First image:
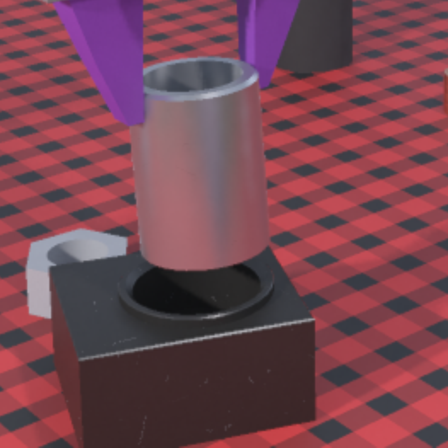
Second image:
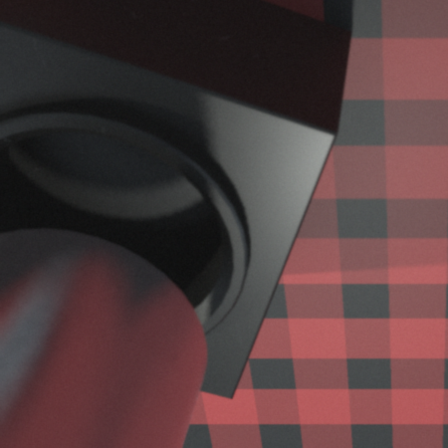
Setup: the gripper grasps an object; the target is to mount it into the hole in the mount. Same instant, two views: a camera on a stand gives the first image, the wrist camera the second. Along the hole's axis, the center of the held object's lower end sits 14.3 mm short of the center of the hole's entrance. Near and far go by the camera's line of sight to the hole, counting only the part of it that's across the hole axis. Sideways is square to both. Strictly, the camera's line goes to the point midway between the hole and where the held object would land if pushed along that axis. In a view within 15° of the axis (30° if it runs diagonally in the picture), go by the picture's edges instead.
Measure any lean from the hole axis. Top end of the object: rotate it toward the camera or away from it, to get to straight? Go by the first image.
Toward
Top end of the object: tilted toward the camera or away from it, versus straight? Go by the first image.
Away
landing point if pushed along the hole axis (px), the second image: (100, 275)
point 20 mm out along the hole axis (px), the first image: (194, 219)
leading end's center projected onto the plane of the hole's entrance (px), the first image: (207, 286)
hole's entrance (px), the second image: (92, 248)
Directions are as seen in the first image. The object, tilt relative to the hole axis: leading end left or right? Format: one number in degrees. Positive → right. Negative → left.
3
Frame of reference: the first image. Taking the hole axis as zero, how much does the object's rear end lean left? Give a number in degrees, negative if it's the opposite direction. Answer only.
3
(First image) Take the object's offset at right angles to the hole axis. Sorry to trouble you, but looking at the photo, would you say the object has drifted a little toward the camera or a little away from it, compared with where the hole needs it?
toward
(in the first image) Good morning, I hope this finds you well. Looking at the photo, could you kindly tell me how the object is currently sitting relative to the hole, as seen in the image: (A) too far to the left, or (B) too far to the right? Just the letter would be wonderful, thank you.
B
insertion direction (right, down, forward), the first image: [-0.02, 0.96, 0.28]
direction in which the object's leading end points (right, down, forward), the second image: [0.01, -0.52, 0.85]
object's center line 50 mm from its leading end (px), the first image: (192, 81)
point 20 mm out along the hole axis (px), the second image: (47, 343)
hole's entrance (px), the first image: (196, 280)
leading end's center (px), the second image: (71, 341)
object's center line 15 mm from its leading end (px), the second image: (31, 419)
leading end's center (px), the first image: (205, 243)
